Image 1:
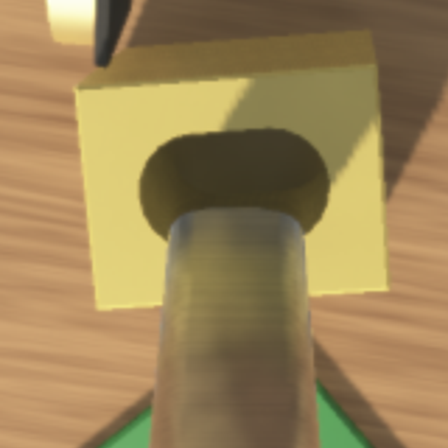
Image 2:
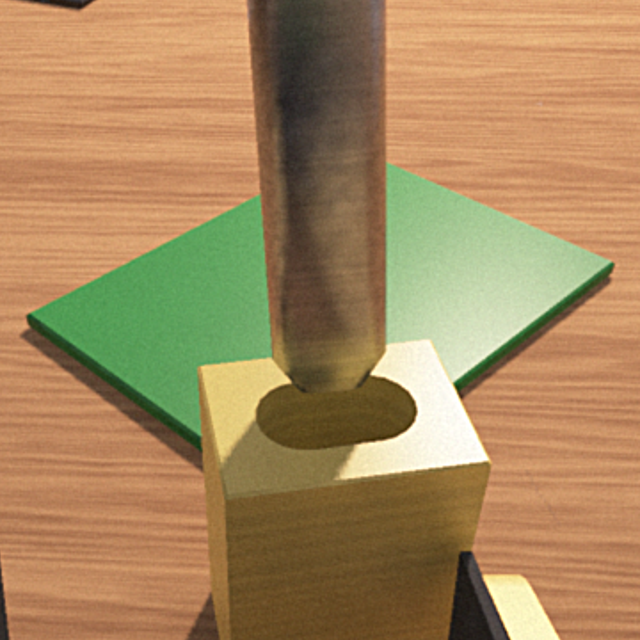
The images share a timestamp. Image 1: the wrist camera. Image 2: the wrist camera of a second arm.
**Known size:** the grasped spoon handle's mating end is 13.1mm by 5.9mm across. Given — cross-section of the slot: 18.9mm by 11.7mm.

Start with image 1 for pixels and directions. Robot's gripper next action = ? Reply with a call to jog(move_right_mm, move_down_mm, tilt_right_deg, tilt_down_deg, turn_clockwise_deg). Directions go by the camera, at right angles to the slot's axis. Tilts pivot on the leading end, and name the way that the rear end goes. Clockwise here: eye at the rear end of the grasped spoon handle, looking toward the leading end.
jog(-0.3, -3.2, -3, -12, -5)
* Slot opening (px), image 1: (234, 189)
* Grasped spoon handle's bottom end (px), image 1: (236, 224)
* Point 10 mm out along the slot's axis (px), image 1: (228, 206)
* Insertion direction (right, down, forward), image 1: [0.03, -0.25, 0.97]
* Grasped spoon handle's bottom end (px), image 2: (330, 384)
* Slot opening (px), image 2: (336, 410)
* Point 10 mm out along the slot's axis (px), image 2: (341, 342)
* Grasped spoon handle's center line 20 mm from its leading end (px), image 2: (324, 218)
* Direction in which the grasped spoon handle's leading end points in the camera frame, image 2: [0.07, 0.84, 0.54]
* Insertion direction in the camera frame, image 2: [0.01, 0.71, 0.70]
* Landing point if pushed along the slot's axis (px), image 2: (329, 392)
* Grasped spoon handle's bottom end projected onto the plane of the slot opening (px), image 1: (237, 222)

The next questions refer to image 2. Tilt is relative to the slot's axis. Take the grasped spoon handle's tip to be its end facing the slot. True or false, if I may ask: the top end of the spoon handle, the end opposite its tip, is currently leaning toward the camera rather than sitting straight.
False

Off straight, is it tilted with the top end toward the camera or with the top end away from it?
Top away

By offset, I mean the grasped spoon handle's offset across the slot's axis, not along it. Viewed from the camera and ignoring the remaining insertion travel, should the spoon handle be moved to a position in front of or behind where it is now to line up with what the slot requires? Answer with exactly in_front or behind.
in_front
